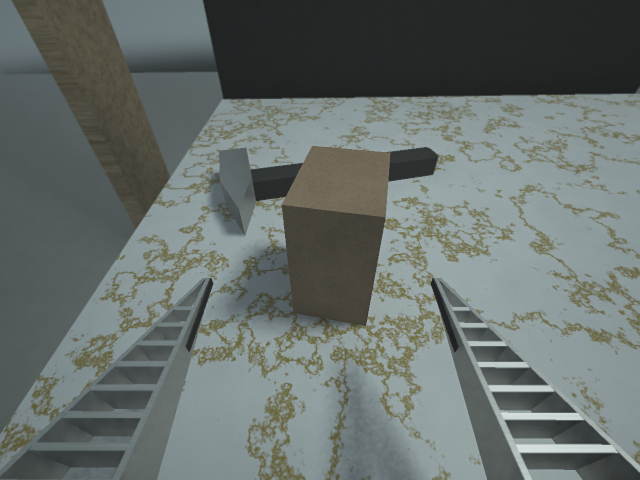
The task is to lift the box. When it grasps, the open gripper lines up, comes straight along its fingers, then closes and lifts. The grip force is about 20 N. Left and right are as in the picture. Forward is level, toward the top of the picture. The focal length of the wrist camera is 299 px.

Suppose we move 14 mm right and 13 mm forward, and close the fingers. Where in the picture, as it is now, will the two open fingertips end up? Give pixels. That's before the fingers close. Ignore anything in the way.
(246, 261) and (452, 261)

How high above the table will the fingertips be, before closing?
74 mm

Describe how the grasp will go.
The fingers miss it, and close on air.

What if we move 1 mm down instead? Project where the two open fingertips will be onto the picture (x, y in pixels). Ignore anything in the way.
(213, 282) and (430, 282)

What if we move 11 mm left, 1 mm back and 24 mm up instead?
(170, 244) and (419, 244)
